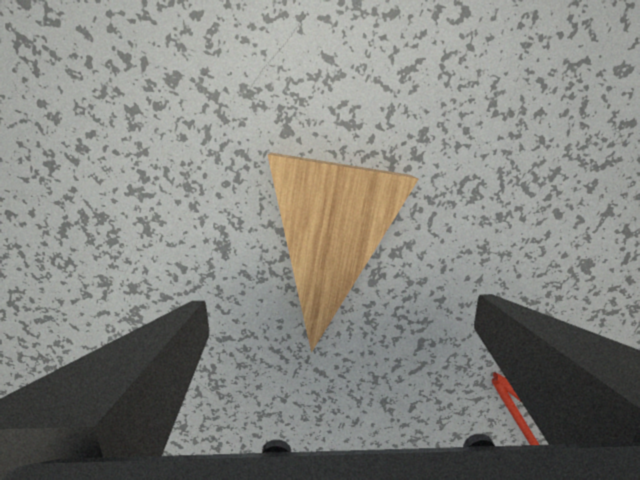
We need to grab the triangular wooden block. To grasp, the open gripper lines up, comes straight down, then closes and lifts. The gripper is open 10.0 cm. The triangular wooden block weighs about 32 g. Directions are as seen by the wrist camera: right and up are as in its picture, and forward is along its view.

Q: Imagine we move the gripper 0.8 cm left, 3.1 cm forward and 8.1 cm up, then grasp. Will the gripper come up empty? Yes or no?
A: Yes

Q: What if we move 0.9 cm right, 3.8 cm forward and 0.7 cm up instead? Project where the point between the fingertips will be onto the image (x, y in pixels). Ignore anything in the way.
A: (355, 282)

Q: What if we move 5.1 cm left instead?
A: (206, 313)

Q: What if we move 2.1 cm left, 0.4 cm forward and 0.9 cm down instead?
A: (287, 334)

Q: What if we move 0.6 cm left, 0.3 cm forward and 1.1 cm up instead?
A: (326, 283)

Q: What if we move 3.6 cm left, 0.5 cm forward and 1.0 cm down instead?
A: (250, 337)

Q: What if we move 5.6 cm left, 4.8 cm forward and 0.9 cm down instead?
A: (228, 309)

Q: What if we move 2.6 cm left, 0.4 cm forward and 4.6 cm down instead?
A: (275, 431)

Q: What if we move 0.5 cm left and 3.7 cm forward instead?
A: (328, 296)
